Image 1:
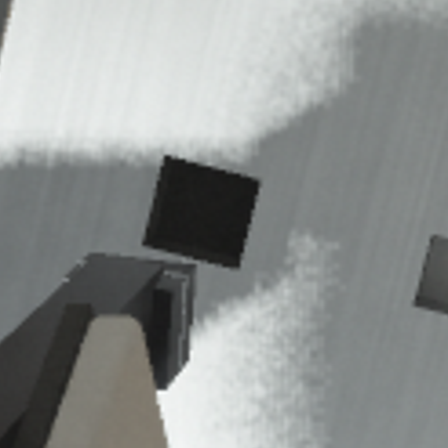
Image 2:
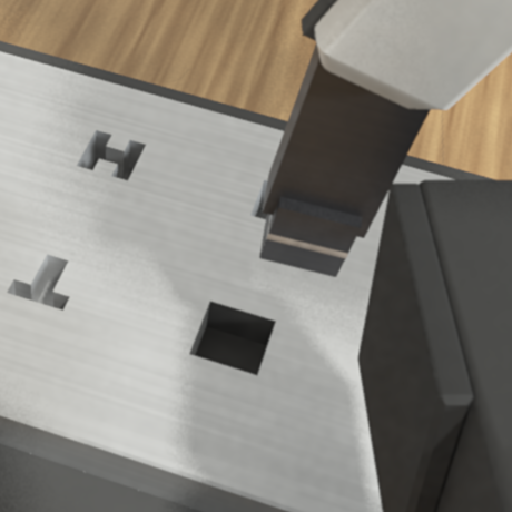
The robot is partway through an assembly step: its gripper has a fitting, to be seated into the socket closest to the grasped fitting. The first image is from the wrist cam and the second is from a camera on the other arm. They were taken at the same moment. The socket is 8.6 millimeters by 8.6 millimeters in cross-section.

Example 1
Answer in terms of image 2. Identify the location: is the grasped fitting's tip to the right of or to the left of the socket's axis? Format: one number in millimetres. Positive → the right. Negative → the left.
5.0
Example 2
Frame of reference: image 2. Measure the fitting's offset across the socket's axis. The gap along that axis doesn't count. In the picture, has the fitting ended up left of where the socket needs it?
No
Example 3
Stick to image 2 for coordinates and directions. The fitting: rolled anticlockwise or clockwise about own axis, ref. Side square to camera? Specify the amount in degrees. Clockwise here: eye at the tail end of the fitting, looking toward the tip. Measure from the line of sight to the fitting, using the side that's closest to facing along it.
anticlockwise, 12 degrees
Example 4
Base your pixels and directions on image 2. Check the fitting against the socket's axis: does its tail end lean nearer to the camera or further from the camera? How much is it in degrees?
nearer, 1 degree
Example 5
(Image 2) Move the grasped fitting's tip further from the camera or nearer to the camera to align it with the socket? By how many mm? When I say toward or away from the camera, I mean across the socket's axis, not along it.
further, 0.3 mm
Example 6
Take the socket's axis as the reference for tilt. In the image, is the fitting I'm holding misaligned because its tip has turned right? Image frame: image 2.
No
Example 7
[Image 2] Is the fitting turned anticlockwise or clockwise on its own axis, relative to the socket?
anticlockwise
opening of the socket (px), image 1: (201, 212)
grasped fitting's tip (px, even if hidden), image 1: (141, 305)
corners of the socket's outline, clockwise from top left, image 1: (164, 154), (261, 179), (238, 270), (141, 245)
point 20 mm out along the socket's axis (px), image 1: (155, 245)
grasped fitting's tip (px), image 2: (301, 239)
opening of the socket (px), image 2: (233, 337)
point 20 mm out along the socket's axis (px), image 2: (254, 231)
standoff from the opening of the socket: 20.7 mm
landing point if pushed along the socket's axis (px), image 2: (273, 348)
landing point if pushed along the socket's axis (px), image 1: (190, 266)
